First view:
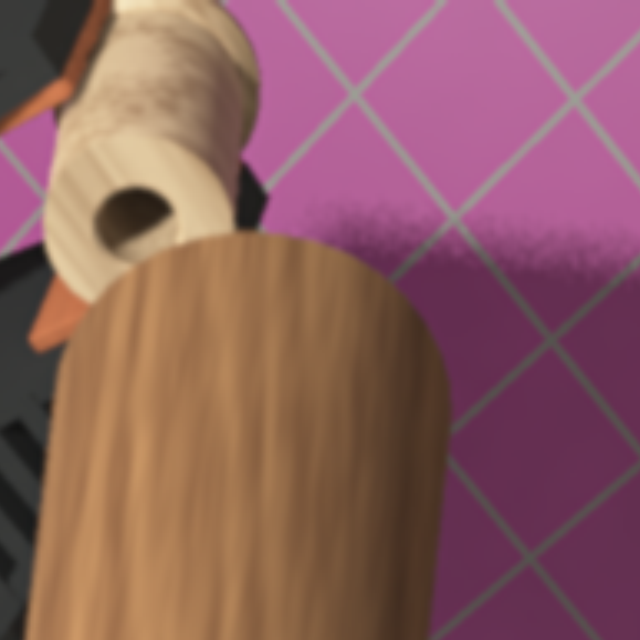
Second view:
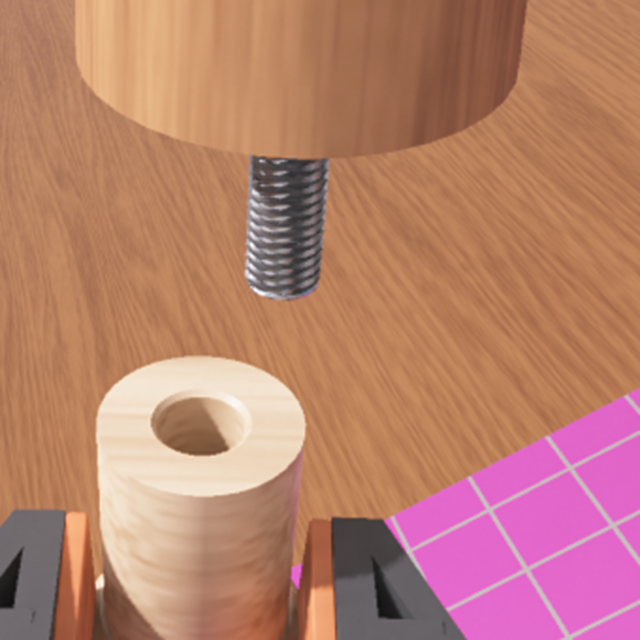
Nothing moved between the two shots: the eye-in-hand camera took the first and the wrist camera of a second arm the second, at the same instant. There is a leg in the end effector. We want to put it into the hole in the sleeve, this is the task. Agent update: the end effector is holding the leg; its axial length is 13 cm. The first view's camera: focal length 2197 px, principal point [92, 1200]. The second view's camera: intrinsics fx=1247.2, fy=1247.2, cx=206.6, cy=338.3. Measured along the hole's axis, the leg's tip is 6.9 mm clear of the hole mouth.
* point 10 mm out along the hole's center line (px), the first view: [129, 296]
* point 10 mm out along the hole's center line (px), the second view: [204, 316]
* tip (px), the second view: [282, 279]
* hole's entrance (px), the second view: [201, 421]

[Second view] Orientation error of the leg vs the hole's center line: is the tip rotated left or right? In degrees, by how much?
1° right
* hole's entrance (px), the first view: [138, 229]
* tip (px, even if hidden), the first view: [268, 275]
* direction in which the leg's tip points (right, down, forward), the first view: [0.11, -0.80, 0.59]
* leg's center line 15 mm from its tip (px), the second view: [292, 109]

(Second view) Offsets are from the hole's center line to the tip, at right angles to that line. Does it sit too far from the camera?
Yes.

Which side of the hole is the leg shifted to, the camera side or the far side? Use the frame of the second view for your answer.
The far side, 9.5 mm.
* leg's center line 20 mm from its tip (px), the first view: [251, 421]
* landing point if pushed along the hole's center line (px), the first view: [270, 229]
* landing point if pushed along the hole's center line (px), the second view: [277, 348]

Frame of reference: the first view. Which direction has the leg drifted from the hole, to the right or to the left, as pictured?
It has drifted to the right.

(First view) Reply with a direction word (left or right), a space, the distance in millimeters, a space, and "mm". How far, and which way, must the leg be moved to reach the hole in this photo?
left 11.0 mm
